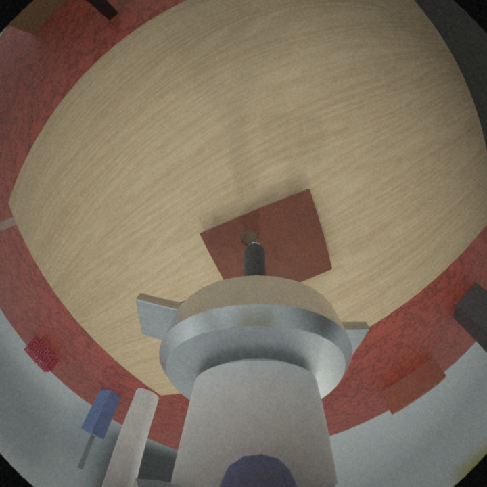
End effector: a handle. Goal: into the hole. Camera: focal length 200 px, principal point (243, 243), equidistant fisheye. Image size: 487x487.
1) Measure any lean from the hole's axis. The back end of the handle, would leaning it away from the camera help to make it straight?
Yes
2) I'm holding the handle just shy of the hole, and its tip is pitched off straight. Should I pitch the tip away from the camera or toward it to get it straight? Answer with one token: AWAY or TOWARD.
TOWARD
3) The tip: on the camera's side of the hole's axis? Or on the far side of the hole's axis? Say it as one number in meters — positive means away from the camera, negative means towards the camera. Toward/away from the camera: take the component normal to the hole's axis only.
0.0085
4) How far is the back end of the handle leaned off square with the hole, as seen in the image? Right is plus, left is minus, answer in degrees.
-2°
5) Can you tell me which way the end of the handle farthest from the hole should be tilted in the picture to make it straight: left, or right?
Right
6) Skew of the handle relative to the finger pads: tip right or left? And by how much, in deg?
0°
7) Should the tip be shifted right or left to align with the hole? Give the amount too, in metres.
Left, 0.0046 m
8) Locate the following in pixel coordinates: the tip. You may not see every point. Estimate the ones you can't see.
(254, 249)
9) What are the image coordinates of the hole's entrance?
(248, 238)
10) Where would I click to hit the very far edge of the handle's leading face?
(254, 255)
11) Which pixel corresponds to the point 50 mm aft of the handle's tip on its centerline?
(254, 271)
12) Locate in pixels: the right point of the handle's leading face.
(261, 248)
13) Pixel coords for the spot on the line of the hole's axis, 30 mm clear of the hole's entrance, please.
(249, 248)
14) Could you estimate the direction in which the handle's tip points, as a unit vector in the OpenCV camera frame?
[0.05, -0.31, 0.95]
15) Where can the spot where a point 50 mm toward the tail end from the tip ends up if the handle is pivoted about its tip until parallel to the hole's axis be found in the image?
(257, 273)
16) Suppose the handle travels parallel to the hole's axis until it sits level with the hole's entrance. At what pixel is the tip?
(253, 245)
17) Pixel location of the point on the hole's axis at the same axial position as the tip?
(249, 241)
